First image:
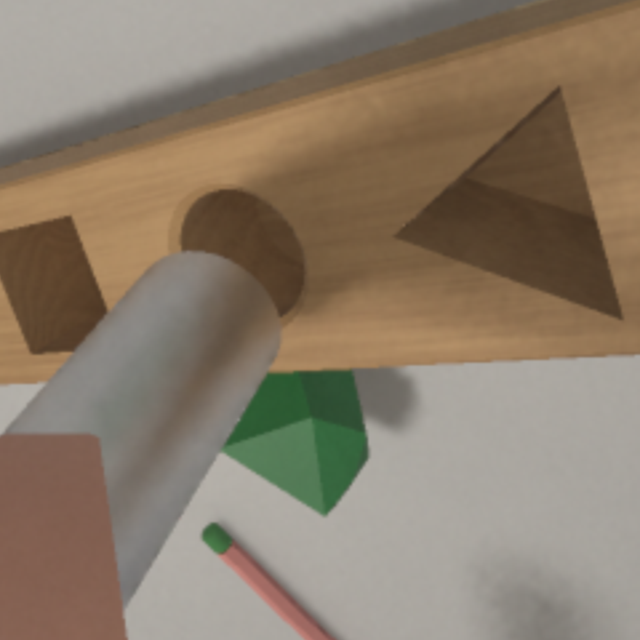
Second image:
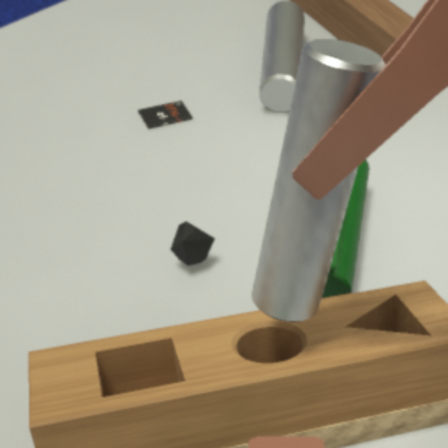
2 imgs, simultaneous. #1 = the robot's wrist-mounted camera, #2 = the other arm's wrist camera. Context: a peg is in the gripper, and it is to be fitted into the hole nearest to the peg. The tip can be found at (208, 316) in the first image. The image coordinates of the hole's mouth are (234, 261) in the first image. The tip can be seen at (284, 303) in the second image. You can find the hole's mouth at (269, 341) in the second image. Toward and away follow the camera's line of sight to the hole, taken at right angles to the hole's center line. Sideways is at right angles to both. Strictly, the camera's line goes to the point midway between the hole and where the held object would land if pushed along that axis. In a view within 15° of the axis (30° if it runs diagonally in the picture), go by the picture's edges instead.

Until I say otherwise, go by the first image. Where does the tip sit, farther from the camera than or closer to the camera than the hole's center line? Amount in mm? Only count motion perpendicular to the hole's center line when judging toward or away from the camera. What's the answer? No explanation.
4.6 mm closer
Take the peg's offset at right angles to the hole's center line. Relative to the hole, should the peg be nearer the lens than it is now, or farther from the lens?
Farther
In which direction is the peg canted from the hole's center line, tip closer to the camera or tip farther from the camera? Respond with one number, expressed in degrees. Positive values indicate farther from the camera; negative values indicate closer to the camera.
+8
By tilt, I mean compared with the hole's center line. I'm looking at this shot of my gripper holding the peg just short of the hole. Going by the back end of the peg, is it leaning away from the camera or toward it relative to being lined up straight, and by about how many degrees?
Toward the camera, 8°
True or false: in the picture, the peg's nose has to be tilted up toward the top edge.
False
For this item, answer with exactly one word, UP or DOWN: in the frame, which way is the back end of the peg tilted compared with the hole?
DOWN
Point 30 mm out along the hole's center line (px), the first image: (145, 323)
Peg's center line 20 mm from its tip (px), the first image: (166, 373)
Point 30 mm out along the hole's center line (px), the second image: (266, 281)
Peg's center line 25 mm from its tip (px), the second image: (296, 253)
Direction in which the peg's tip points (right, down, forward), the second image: [-0.19, 0.79, 0.58]
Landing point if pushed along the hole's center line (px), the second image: (285, 343)
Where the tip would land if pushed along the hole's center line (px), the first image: (265, 274)
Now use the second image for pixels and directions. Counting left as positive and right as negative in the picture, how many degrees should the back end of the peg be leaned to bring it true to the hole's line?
13°
